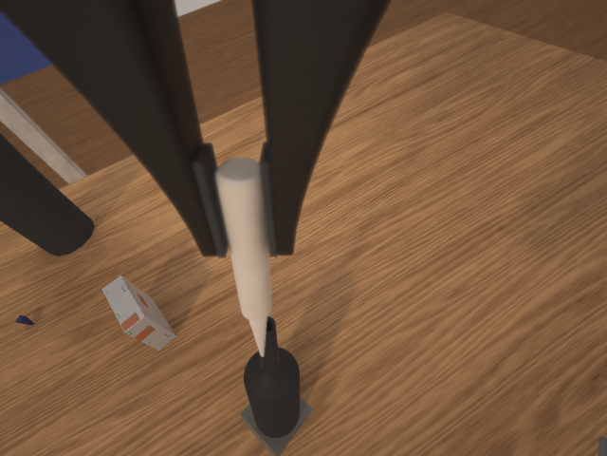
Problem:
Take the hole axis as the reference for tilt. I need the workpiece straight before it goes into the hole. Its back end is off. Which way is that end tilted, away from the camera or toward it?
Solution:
Toward the camera.

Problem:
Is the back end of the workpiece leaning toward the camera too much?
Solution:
Yes

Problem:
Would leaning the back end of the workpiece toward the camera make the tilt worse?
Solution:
Yes

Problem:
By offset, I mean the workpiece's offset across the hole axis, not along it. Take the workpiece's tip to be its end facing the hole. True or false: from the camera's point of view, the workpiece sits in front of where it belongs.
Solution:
True

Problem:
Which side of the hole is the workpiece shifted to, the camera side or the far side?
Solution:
The camera side, 18.4 mm.

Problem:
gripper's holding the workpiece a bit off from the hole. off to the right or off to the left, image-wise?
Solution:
to the left
